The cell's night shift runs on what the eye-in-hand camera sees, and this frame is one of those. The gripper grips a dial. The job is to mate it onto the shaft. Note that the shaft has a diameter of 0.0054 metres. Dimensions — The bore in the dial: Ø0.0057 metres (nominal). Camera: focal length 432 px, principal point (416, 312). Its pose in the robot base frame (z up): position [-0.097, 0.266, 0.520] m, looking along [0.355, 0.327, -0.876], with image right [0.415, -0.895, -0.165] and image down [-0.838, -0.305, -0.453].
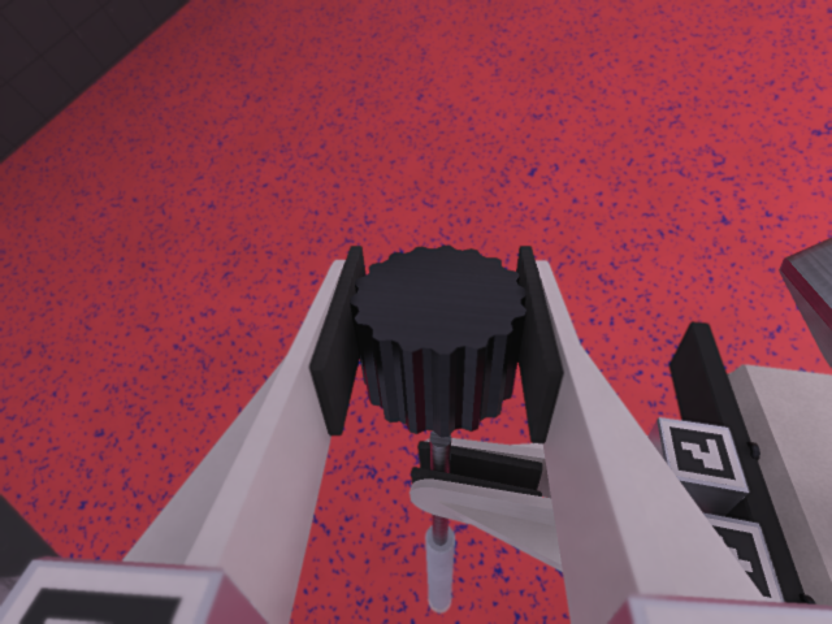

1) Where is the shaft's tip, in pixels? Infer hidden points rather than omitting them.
(440, 437)
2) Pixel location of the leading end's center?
(438, 372)
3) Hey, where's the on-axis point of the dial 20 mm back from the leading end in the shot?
(438, 297)
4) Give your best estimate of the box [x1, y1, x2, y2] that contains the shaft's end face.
[429, 427, 451, 447]
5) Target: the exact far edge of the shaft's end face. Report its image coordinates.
(440, 427)
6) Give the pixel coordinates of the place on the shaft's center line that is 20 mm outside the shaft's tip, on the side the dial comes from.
(440, 387)
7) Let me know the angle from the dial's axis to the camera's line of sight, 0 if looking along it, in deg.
41.9°
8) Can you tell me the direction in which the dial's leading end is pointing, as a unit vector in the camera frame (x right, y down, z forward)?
[0.04, 0.77, 0.64]
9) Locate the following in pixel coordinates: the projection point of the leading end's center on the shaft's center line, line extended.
(440, 376)
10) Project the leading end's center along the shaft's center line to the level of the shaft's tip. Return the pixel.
(438, 433)
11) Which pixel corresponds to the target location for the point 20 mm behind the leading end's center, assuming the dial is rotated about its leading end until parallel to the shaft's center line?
(438, 301)
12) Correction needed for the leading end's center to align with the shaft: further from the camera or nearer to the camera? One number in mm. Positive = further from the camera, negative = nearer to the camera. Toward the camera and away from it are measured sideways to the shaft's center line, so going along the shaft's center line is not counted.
-1.1
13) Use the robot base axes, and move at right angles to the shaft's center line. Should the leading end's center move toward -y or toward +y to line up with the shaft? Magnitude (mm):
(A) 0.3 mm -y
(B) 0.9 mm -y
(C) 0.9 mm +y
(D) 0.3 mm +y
B
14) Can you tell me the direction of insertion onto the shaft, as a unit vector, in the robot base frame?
[-0.35, -0.03, -0.93]
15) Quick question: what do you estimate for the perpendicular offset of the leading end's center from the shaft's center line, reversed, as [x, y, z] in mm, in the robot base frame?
[-0.7, -0.9, 0.3]
